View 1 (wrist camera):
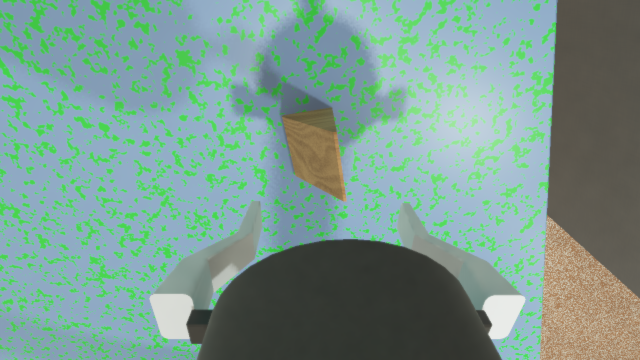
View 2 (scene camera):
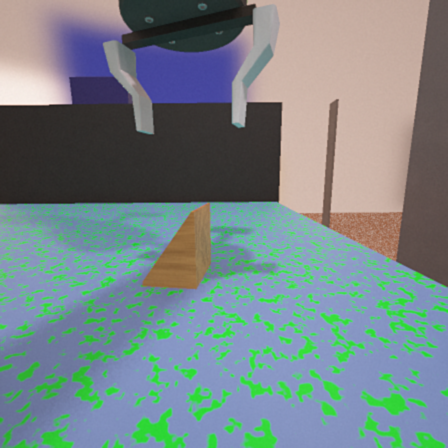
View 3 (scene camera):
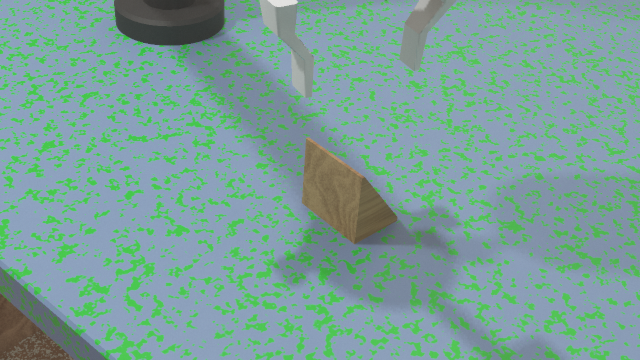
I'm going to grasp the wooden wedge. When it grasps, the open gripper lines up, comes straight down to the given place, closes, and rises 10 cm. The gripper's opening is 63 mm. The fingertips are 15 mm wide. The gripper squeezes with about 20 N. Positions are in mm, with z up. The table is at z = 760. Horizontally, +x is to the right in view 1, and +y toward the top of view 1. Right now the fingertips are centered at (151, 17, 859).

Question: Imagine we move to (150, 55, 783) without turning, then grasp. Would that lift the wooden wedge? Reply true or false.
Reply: false

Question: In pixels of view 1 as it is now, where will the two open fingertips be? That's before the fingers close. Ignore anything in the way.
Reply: (271, 89) and (374, 91)

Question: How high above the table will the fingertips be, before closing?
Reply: 23 mm

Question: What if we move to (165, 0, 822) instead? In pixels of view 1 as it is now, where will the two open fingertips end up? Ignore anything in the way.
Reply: (296, 200) and (403, 202)

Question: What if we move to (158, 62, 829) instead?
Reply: (277, 96) and (409, 100)

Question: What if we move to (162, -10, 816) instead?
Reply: (292, 209) and (394, 210)

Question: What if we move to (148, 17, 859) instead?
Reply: (253, 214) and (391, 216)

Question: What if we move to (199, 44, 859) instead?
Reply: (369, 159) and (517, 162)

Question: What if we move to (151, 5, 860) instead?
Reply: (263, 236) and (395, 238)

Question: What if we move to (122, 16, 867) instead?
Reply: (190, 228) and (336, 229)

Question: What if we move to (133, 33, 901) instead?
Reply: (179, 249) and (378, 251)
